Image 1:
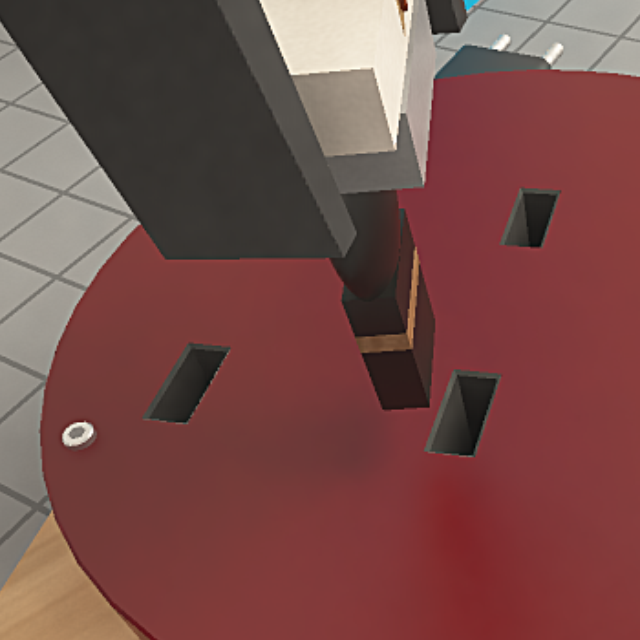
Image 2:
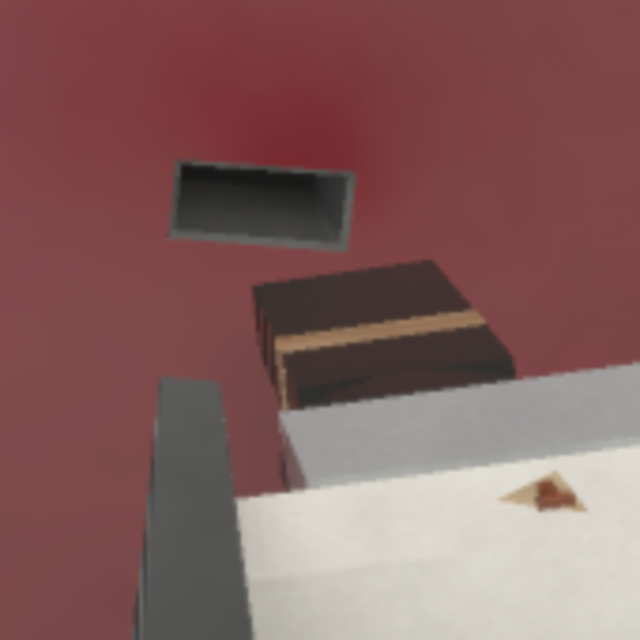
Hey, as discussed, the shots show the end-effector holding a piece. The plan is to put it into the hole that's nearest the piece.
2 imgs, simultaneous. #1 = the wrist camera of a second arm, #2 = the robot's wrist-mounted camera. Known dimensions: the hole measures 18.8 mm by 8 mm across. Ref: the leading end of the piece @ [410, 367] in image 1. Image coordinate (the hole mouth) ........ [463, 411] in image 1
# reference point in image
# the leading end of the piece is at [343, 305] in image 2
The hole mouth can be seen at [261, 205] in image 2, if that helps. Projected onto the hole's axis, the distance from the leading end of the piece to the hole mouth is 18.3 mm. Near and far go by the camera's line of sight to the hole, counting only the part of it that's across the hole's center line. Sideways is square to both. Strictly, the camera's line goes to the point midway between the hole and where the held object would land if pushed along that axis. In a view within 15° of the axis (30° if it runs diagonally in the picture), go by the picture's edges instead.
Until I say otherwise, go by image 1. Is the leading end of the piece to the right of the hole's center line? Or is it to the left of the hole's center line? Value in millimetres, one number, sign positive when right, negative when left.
-7

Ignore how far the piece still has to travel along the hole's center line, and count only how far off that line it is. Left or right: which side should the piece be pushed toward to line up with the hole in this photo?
right
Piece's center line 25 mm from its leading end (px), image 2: [408, 411]

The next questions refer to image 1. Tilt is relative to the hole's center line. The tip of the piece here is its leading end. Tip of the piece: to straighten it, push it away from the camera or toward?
Toward

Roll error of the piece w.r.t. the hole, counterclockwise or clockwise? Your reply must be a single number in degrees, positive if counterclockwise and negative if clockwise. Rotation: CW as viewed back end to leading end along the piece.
13

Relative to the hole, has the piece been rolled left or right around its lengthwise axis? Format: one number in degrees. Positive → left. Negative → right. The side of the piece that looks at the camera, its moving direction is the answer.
-13
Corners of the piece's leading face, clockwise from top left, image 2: [254, 284], [426, 259], [433, 325], [262, 349]
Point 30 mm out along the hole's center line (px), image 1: [435, 287]

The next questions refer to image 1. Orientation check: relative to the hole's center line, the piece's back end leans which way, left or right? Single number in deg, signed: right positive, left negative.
-2

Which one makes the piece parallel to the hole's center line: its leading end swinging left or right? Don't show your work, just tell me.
Left
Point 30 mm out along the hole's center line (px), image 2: [295, 299]
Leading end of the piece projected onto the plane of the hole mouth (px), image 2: [318, 247]

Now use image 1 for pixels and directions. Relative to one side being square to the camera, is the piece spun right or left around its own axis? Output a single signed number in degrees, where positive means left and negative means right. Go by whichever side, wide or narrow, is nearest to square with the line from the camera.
17
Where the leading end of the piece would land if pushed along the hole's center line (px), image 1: [430, 437]

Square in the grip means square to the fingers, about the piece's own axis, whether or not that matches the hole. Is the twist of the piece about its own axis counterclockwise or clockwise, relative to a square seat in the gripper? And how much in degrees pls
Counterclockwise, 13°
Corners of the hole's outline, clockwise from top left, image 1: [456, 372], [497, 376], [471, 453], [428, 448]

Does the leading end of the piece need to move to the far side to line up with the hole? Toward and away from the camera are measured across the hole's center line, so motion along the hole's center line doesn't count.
Yes

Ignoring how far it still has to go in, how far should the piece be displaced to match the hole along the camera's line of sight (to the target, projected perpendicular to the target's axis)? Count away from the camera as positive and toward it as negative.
+4 mm
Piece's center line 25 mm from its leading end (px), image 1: [374, 254]

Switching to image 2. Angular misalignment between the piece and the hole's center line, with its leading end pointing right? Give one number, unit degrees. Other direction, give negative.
-3

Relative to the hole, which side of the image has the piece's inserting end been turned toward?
Left

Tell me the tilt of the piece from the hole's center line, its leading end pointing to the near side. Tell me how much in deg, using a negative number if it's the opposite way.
2

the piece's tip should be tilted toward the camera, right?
no
